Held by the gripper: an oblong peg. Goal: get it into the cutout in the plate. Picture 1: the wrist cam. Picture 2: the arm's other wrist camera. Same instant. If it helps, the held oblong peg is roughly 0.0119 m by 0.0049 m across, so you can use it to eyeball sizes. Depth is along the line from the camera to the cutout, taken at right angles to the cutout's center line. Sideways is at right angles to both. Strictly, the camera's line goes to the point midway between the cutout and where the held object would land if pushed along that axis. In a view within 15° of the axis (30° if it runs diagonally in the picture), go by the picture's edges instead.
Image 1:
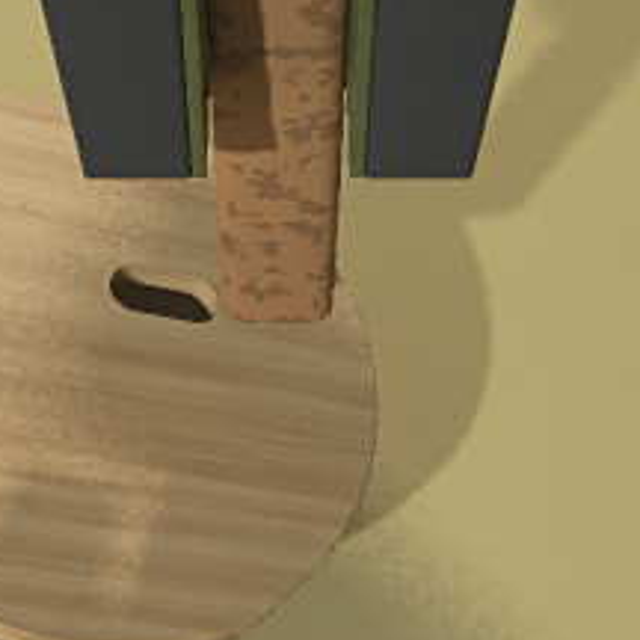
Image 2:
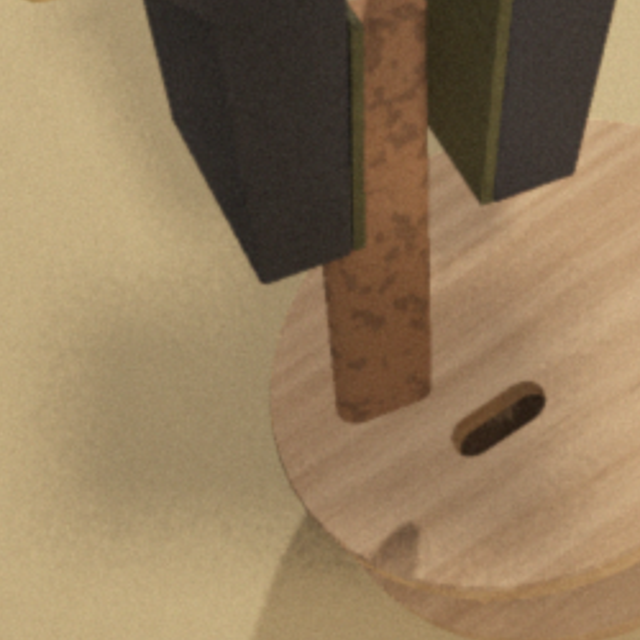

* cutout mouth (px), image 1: (164, 294)
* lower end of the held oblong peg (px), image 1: (278, 303)
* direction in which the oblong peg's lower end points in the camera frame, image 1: [0.00, 0.44, 0.90]
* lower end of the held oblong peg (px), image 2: (384, 397)
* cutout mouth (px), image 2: (498, 418)
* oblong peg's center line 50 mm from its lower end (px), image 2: (364, 44)
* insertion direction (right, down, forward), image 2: [0.38, 0.44, 0.82]
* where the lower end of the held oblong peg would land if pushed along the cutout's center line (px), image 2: (415, 436)
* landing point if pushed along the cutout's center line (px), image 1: (244, 345)

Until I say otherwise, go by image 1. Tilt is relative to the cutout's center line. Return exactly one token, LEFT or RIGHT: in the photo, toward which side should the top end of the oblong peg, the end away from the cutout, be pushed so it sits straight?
RIGHT

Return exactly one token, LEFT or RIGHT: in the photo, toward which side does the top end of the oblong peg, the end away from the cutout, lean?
LEFT

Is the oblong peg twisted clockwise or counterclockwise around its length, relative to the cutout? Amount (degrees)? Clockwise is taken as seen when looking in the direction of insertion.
0°
